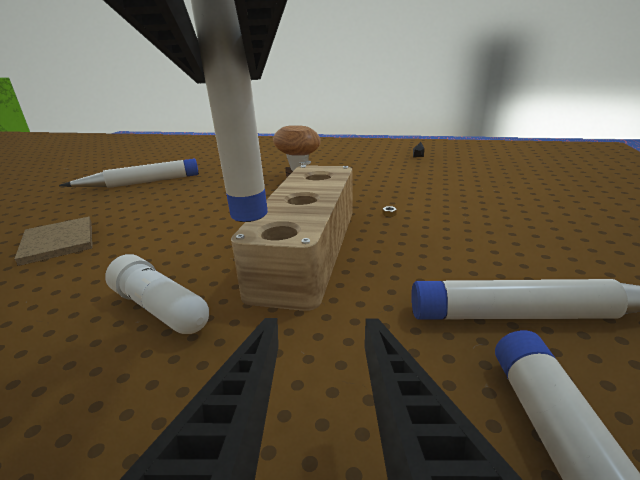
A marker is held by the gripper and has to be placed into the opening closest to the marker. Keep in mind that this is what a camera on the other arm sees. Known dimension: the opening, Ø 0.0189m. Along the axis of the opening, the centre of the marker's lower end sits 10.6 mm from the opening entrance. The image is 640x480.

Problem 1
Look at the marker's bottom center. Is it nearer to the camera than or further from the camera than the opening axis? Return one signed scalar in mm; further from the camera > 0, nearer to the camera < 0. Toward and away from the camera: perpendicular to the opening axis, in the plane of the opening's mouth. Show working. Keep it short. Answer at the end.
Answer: Bottom at (249, 214), opening at (278, 230)
Gap along the axis ≈ 10.6 mm
Pushed straight in, it lands at (252, 233)
Its miss has a component of 0.4 px nearer to the camera
Scale that way ≈ 0.83 px/mm
Offset = 0.4 / 0.83 = 0.5 mm
Final answer: -0.5

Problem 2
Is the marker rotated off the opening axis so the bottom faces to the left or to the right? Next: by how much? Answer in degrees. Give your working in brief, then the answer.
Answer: Bottom at (249, 214)
50 mm back along its center line: (233, 110)
If it were straight, that would be at (234, 109)
The difference has a component of 1.6 px to the left
At about 2.34 px/mm, that's 1.6 / 2.34 = 0.7 mm
Its upper end leans asin(0.7 / 50) = 1° that way, so its bottom points to the right
Final answer: 1 deg right

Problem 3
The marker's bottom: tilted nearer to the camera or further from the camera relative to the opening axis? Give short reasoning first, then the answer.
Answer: If it were straight, the marker would be seen about 68° from end-on
It's seen about 66° from end-on
Its upper end leans 68 - 66 = 2° nearer to the camera, so its bottom points further from the camera
Final answer: further
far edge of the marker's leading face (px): (249, 208)
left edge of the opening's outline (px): (260, 232)
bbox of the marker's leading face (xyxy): [232, 207, 265, 222]
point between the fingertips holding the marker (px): (228, 69)
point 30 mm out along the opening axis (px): (273, 174)
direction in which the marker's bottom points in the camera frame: [0.05, 0.87, 0.49]
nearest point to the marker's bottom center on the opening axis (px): (276, 211)
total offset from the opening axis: 13.8 mm
